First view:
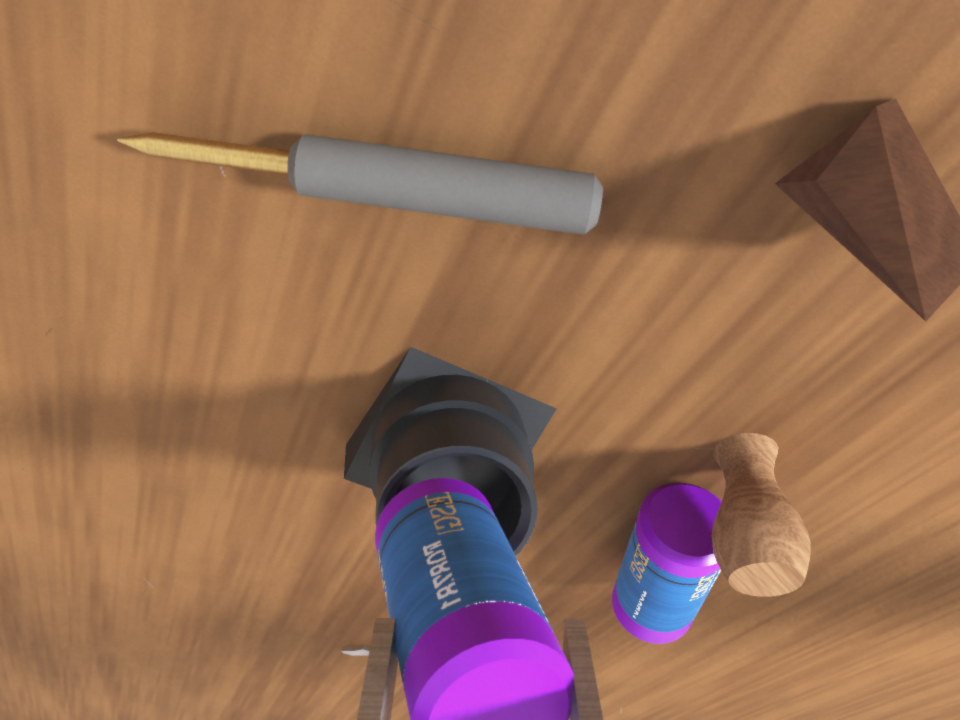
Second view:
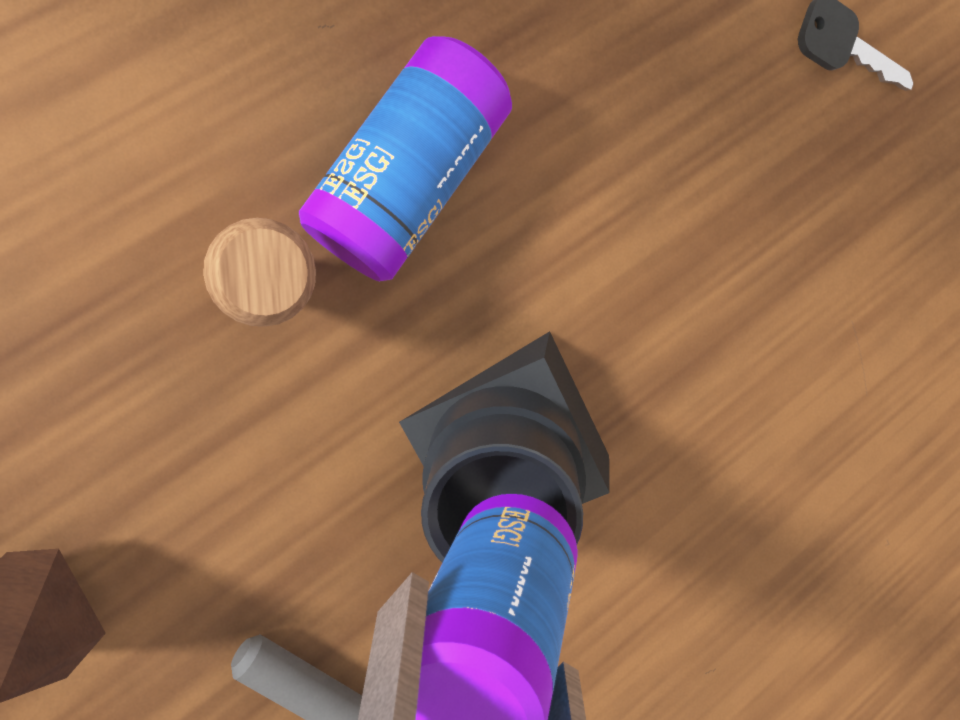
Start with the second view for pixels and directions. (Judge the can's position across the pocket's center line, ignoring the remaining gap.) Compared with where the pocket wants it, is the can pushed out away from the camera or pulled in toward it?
Pushed out

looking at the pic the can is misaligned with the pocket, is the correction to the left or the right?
to the left

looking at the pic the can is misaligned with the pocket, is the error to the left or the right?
to the right

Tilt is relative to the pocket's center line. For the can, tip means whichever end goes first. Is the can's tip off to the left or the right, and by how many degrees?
The right, 9.5°

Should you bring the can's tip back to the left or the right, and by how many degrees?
The left, 9.5°
